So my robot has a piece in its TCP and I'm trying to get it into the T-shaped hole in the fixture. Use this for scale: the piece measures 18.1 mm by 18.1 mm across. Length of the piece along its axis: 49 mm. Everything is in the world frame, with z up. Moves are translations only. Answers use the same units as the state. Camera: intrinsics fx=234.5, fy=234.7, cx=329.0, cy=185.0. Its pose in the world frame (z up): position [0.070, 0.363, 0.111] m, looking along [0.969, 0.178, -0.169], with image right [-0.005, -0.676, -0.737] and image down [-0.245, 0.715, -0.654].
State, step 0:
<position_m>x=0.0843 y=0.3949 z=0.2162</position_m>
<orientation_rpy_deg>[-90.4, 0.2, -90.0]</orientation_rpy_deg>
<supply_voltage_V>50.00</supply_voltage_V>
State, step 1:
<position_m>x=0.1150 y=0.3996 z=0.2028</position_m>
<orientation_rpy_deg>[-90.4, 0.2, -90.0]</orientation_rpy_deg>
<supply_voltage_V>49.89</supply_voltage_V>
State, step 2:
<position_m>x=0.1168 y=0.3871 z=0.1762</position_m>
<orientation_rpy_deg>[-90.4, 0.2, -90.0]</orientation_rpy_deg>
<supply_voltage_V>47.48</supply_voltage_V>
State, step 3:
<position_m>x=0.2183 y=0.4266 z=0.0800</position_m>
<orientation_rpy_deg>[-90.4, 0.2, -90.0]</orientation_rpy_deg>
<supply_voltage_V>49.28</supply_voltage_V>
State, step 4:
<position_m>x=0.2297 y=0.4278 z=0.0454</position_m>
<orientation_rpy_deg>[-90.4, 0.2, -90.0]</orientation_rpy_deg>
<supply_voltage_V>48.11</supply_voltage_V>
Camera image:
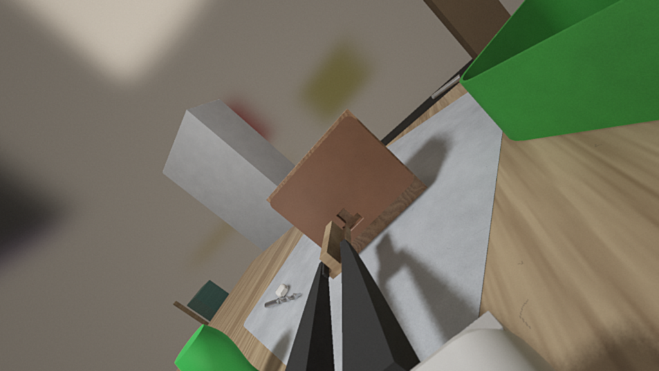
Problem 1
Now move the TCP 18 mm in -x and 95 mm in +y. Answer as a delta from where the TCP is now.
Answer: x=-0.0180 y=0.0950 z=0.0000
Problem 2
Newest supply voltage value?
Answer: 48.11 V
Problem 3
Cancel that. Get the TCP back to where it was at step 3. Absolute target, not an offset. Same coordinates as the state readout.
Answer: x=0.2183 y=0.4266 z=0.0800
